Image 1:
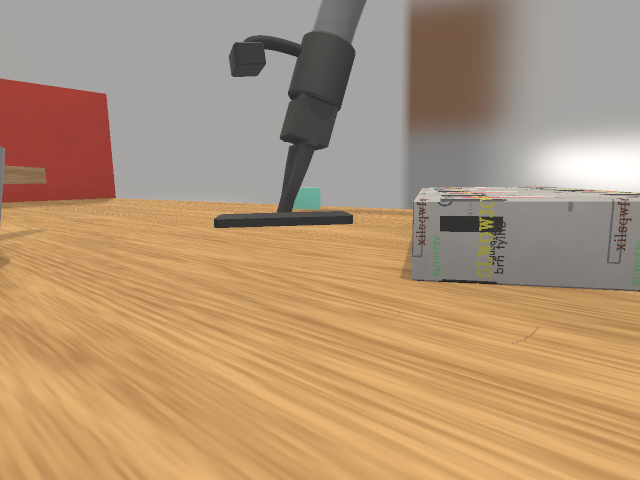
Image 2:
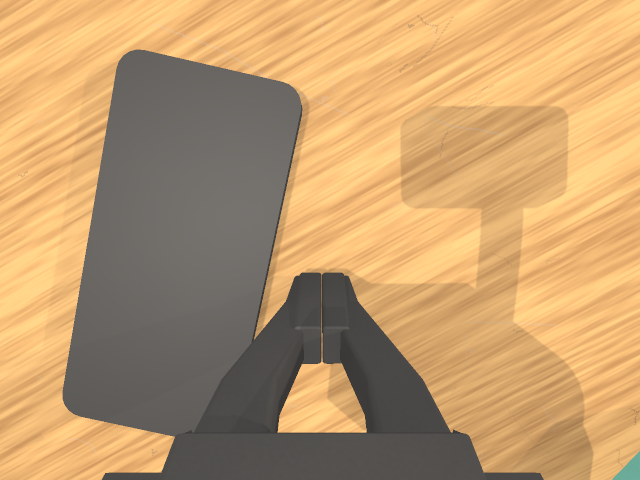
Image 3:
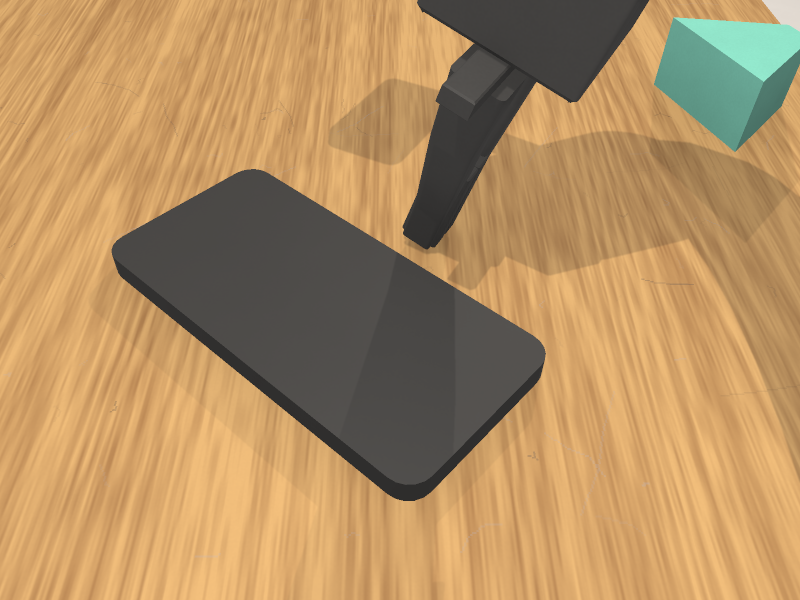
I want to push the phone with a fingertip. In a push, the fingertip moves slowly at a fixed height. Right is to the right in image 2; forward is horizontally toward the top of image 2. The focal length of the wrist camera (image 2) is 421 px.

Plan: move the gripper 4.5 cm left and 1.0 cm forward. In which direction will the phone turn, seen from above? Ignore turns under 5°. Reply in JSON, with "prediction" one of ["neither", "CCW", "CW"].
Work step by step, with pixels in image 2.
The push goes from [321, 288] to [204, 262].
In image 2, it goes mostly left.
The center of mass is at [181, 254].
The push's line passes through the center of mass.
Pushing left, through the center of mass, slides it with almost no turn.
Answer: {"prediction": "neither"}

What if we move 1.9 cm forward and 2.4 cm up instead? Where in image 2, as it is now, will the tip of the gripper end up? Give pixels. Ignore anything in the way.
[321, 244]

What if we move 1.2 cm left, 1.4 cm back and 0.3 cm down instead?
[292, 321]

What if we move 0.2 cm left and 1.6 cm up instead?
[315, 298]
